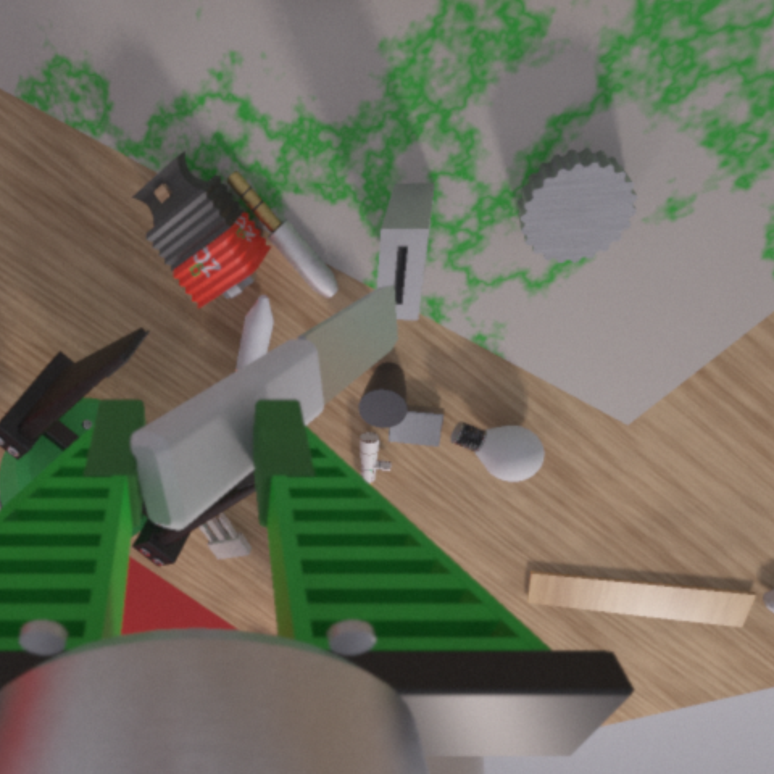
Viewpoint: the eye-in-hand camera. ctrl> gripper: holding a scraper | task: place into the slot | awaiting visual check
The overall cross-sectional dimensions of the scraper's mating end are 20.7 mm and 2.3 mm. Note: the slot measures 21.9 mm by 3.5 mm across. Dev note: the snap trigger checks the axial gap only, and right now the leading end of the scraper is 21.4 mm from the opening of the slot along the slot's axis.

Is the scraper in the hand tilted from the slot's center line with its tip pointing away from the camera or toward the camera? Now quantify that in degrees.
away, 9°
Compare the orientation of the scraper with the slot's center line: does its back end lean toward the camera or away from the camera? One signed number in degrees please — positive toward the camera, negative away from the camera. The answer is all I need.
9
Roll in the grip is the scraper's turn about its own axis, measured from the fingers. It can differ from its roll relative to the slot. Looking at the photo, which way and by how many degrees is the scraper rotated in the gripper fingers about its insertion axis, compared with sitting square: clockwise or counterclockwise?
counterclockwise, 13°
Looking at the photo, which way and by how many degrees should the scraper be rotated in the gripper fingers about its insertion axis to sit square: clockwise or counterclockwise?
clockwise, 13°
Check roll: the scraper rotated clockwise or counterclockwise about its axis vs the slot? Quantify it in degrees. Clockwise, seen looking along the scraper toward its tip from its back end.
counterclockwise, 11°
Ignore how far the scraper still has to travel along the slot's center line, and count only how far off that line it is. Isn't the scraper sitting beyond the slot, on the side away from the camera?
Yes
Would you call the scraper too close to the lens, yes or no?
No
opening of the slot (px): (400, 276)
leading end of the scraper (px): (394, 312)
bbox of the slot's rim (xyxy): [392, 246, 408, 304]
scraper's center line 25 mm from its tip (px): (364, 334)
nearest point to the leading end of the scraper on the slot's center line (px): (394, 303)
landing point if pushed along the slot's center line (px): (399, 285)
